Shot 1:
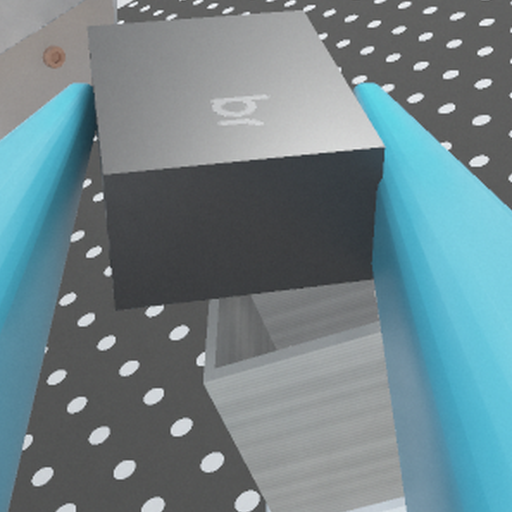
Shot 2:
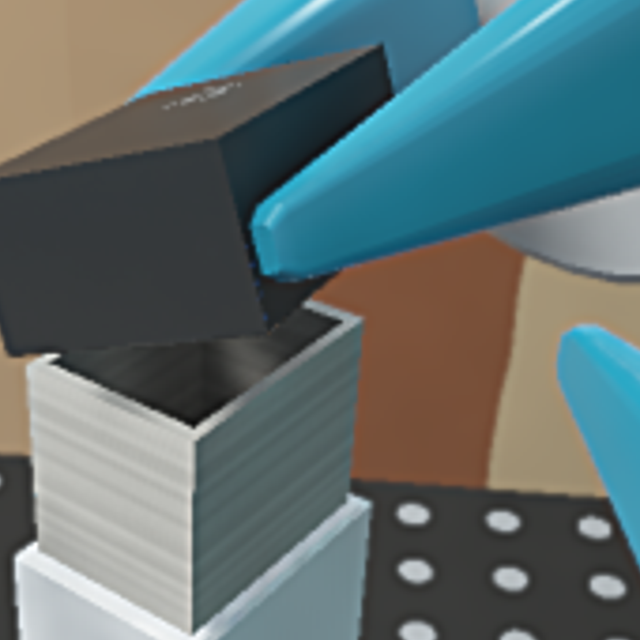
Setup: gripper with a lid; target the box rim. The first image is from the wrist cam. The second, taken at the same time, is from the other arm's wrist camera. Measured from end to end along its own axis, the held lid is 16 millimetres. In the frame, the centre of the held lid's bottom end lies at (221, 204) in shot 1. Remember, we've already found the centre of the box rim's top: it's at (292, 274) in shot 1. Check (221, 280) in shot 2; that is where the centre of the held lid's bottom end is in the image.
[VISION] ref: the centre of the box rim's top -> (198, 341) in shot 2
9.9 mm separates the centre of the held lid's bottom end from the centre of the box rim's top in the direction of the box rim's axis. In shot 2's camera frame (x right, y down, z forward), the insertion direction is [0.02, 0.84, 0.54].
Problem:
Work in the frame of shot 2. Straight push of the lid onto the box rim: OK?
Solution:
No. Swing the lid's tail end 15.5 degrees to the right and 14.0 degrees toward the viewer, pivoting on its bottom. Twist it 10.9 degrees clockwise, as seen from its tail end. Move the lid 2.1 mm to the left and 5.4 mm away from the viewer. Then guide it straight on.
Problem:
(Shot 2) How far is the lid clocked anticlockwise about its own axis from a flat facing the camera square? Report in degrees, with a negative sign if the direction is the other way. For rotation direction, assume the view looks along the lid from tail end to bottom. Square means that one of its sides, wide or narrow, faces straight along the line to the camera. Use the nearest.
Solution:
-31.6
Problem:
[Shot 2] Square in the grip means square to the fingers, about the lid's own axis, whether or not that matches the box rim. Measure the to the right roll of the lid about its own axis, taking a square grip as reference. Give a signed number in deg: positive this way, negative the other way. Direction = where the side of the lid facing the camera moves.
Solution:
10.9
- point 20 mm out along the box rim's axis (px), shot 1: (228, 130)
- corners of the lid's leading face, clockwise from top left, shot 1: (97, 142), (300, 123), (375, 281), (115, 313)
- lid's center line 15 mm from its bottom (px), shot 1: (219, 87)
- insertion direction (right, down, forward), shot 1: [0.35, 0.83, 0.43]
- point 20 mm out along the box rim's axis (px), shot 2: (201, 154)
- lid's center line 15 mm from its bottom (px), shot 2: (179, 121)
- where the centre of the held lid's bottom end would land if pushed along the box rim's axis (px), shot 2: (219, 371)
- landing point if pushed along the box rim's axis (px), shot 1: (252, 270)
